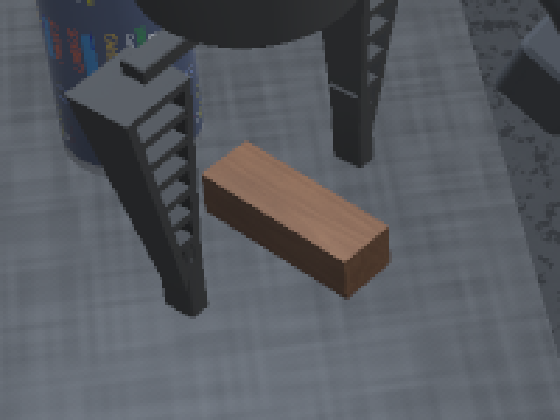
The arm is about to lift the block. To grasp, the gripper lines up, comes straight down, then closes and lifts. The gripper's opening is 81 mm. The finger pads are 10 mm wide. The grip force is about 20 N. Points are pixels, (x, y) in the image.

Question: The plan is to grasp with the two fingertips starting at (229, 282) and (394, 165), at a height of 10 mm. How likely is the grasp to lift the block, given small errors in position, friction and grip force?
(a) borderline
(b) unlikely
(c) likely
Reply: c
